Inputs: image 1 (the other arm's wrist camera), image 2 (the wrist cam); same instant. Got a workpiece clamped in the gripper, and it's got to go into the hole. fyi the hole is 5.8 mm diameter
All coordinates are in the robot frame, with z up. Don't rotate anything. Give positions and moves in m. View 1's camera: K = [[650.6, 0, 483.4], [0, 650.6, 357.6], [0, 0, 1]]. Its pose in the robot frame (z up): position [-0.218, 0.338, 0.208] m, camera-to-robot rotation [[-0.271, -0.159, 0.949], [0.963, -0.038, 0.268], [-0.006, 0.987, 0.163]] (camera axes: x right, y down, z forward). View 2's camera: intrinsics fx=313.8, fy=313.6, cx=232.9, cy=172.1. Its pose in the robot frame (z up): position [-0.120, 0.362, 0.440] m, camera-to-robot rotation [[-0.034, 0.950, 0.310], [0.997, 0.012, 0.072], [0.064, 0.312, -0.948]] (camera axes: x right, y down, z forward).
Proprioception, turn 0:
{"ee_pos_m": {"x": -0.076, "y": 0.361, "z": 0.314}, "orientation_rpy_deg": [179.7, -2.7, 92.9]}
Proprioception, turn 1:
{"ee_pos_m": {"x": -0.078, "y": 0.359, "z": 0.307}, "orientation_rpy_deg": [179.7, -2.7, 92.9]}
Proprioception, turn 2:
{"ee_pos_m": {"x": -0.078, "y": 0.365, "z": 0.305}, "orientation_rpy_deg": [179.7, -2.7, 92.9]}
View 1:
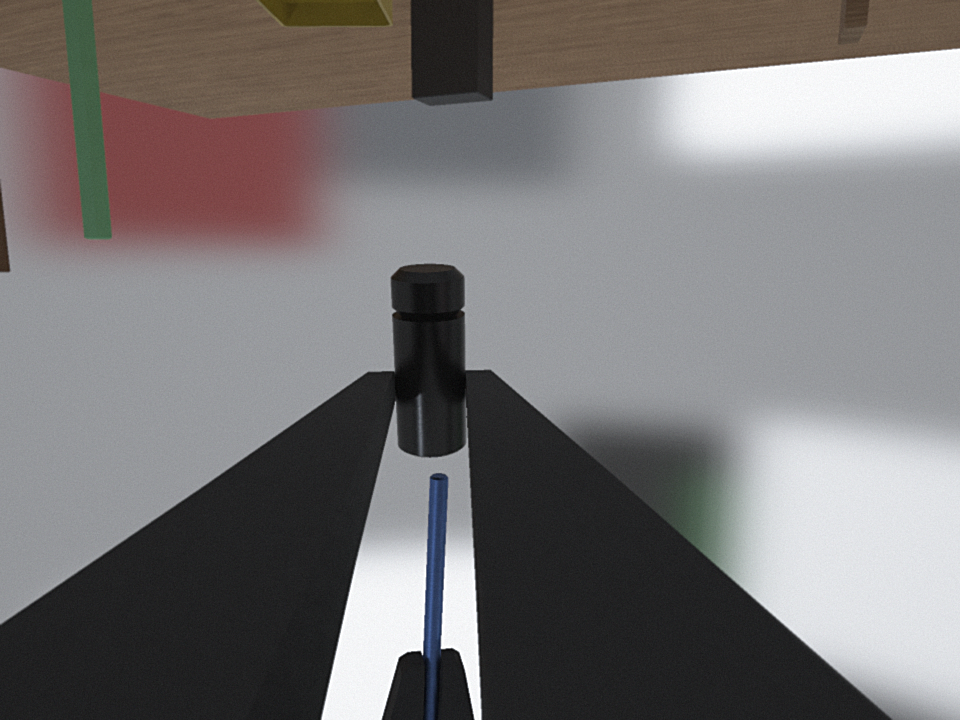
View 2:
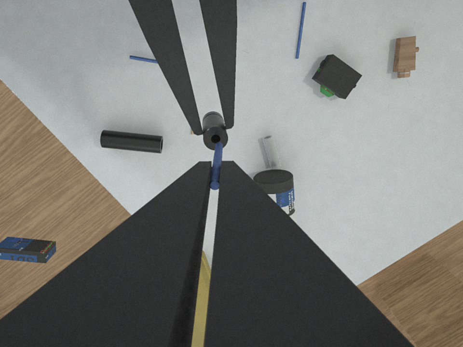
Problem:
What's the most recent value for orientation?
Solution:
[179.7, -2.7, 92.9]

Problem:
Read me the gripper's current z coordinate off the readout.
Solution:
0.305 m

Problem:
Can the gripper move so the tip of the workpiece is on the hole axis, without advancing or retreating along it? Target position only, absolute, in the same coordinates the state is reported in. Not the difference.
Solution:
{"x": -0.079, "y": 0.363, "z": 0.305}

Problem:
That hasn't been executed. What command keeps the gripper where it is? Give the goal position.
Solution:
{"x": -0.078, "y": 0.365, "z": 0.305}

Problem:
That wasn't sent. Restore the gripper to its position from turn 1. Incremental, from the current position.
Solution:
{"x": 0.000, "y": -0.006, "z": 0.002}
